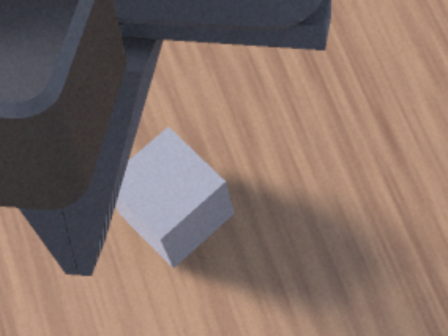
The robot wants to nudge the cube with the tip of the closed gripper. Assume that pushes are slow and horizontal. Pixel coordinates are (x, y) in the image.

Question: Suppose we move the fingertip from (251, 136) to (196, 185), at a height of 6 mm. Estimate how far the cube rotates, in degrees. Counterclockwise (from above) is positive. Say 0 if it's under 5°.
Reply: 0
